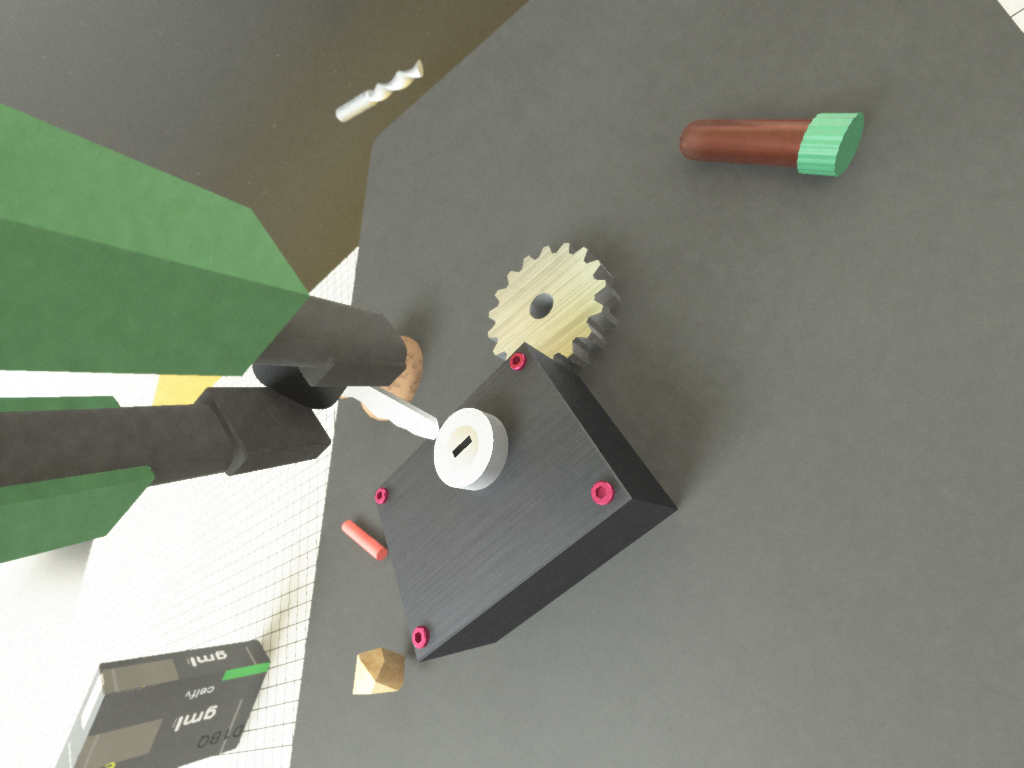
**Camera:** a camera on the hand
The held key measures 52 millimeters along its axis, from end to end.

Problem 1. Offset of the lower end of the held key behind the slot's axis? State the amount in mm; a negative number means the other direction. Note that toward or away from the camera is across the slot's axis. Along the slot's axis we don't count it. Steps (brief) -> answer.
Tip at [436, 434], slot at [462, 446]
Gap along the axis ≈ 13.0 mm
Pushed straight in, it lands at [465, 442]
Its miss has a component of 2.4 px toward the viewer
Scale that way ≈ 2.17 px/mm
Offset = 2.4 / 2.17 = 1.1 mm
=> -1.1
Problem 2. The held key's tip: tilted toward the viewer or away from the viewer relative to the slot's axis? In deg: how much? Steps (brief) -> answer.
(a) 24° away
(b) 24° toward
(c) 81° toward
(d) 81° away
If it were straight, the held key would be seen about 49° from end-on
It's seen about 73° from end-on
Its rear end leans 73 - 49 = 24° away from the viewer, so its tip points toward the viewer
=> b
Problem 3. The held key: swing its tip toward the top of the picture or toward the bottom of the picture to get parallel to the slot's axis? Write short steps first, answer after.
Tip at [436, 434]
20 mm back along its center line: [377, 402]
If it were straight, that would be at [382, 419]
The difference has a component of 15.6 px toward the top of the picture
At about 3.63 px/mm, that's 15.6 / 3.63 = 4.3 mm
Its rear end leans asin(4.3 / 20) = 12° that way, so its tip points toward the bottom of the picture
=> up
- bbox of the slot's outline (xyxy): [452, 435, 472, 458]
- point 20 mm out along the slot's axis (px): [415, 434]
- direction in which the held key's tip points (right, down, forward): [0.77, 0.50, 0.39]
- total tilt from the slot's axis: 27°
